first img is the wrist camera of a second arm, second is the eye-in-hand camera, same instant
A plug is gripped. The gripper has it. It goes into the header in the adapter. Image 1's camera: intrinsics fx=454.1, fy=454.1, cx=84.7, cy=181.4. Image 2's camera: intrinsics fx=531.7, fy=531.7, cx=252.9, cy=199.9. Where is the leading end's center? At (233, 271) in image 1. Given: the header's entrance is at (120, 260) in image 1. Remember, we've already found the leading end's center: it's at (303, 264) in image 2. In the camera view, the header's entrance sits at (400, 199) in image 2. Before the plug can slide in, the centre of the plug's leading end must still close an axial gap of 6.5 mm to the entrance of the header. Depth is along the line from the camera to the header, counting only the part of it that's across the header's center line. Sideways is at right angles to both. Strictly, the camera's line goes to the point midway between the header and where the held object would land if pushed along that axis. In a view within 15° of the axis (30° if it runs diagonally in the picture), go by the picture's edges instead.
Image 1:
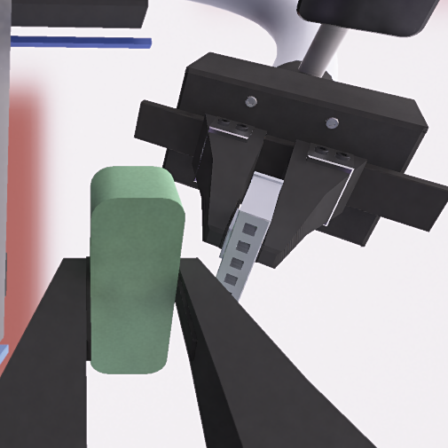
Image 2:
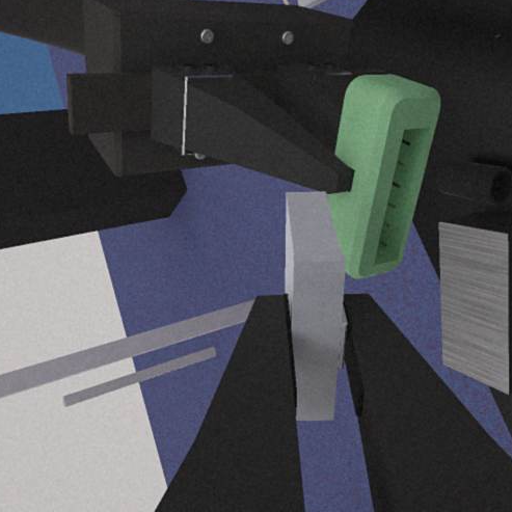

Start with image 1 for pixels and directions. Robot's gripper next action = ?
Tilt the plug's back end 25 degrees left and 13 degrees toward the camera, pivoting on its leading end. Roll it 7 degrees clockwise, as seen from its back end. Move the plug 29.1 mm left and 19.2 mm toward the camera. Then slide it straight in.
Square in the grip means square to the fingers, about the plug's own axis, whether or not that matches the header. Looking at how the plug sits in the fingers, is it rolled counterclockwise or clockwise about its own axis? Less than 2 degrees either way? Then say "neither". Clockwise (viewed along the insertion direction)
neither
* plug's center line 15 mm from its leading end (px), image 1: (243, 245)
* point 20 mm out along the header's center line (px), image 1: (115, 218)
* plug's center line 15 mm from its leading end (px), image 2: (309, 306)
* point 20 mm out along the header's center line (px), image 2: (458, 234)
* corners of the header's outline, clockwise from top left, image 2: (404, 129), (430, 127), (397, 259), (373, 265)
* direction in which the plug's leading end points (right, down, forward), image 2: [0.00, -0.48, 0.88]
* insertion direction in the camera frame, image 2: [-0.47, -0.42, 0.78]
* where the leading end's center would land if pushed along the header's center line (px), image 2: (289, 251)
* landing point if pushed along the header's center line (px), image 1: (240, 287)
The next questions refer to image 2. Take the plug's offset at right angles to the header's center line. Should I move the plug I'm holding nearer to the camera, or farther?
I should move it farther.
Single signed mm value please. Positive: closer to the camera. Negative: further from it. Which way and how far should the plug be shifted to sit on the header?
-21.4
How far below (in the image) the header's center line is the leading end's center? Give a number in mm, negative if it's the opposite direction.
27.5
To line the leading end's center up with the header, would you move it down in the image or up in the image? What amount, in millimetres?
27.5 mm up
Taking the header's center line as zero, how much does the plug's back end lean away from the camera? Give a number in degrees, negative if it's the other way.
-21
